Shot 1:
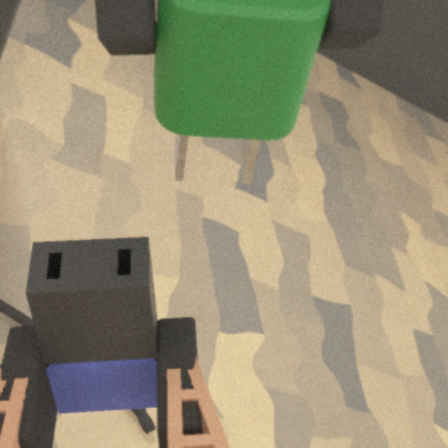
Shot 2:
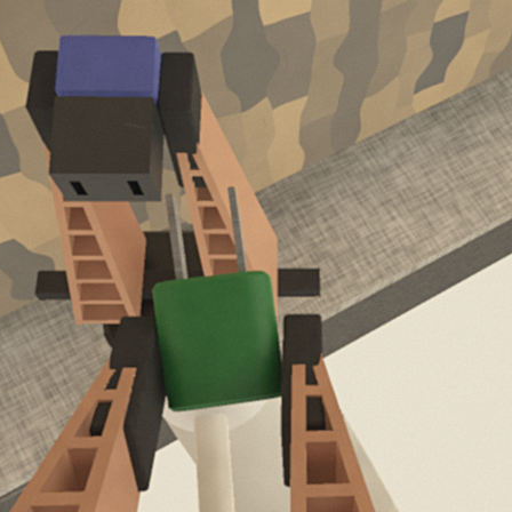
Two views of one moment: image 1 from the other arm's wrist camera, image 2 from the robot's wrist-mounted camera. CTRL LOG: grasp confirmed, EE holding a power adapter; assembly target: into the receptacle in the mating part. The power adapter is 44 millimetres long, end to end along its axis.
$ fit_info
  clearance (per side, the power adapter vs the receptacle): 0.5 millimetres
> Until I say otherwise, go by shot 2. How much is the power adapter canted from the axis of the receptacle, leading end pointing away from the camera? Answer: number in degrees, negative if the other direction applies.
-13

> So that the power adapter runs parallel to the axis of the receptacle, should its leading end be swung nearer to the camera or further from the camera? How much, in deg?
further, 13°

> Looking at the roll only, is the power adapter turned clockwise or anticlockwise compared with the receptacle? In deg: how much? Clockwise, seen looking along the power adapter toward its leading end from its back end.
0°

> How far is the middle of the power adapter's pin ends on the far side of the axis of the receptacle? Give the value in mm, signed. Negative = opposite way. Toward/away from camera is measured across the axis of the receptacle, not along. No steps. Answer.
-20

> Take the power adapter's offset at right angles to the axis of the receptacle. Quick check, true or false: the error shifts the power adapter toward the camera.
True

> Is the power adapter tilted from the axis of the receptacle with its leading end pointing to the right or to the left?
left

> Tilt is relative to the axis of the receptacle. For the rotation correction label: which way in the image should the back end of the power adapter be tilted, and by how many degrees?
Left, 10°

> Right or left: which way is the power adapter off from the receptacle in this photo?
It's off to the right.

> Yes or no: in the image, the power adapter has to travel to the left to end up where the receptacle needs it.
Yes

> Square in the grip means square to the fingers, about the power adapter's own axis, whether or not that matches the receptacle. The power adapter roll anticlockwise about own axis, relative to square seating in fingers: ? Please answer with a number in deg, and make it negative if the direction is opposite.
-1
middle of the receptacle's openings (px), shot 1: (89, 263)
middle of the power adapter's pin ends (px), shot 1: (211, 170)
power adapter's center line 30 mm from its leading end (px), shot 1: (233, 45)
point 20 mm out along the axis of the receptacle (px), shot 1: (72, 173)
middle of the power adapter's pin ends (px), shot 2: (201, 192)
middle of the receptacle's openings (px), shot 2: (107, 188)
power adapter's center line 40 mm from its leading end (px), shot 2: (227, 382)
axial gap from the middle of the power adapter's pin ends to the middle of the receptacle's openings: 9 mm
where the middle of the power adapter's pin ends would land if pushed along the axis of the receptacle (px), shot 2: (202, 155)
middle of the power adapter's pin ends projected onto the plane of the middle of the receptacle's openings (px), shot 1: (212, 207)
